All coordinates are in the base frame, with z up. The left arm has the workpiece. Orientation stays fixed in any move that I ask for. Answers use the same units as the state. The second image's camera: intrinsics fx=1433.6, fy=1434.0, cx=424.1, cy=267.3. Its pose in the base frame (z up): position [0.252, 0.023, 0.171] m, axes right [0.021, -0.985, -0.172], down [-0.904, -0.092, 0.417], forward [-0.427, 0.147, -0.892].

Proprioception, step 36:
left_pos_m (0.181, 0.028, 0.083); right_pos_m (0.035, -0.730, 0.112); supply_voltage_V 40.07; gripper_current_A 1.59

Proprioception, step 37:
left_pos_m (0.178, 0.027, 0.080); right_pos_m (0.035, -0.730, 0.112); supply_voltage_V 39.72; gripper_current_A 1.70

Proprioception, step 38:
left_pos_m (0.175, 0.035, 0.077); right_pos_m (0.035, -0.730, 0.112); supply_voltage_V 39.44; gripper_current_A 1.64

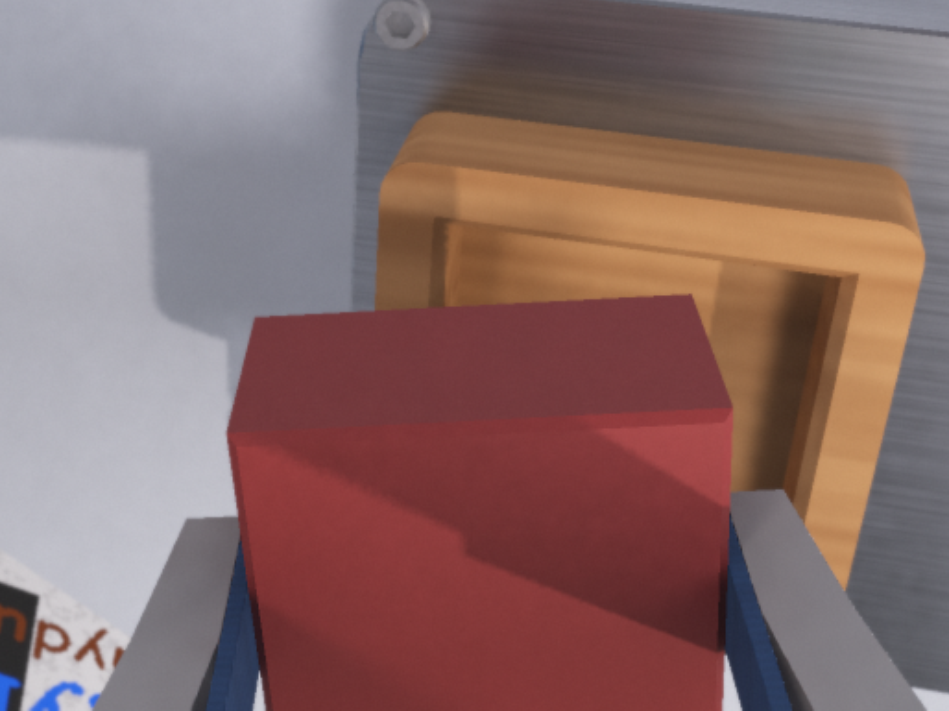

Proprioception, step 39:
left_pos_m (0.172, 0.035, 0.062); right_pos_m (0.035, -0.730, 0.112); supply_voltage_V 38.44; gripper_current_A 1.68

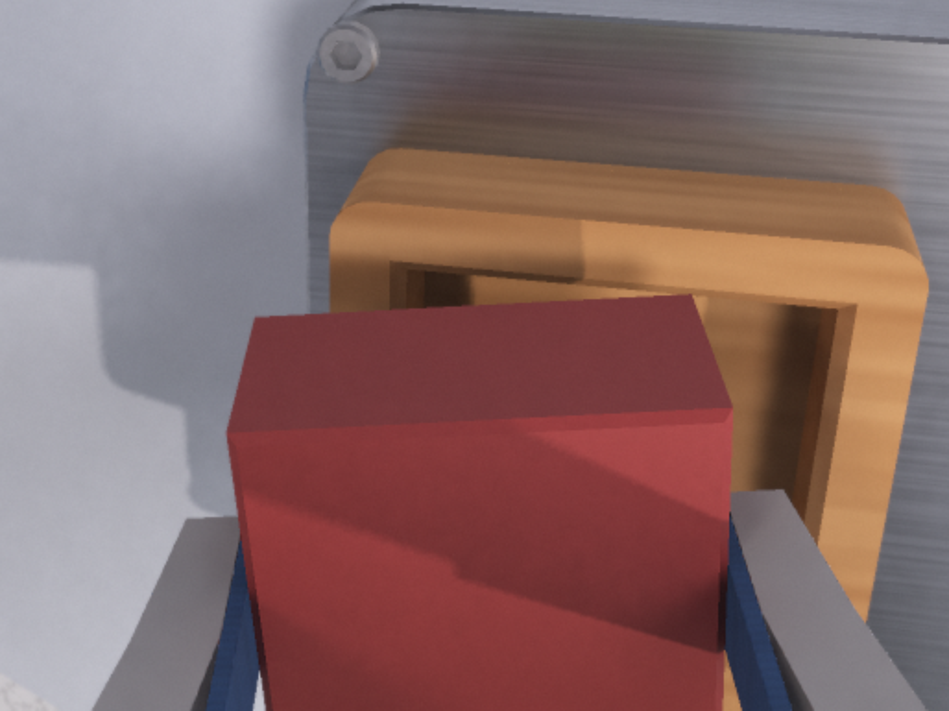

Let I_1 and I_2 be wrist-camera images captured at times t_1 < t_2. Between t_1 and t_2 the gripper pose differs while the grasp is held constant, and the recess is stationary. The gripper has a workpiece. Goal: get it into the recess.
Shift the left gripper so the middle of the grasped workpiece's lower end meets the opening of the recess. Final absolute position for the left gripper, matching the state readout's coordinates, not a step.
(0.166, 0.023, 0.050)

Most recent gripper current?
1.68 A

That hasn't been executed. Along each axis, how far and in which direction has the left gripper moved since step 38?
(-0.003, 0.000, -0.015)
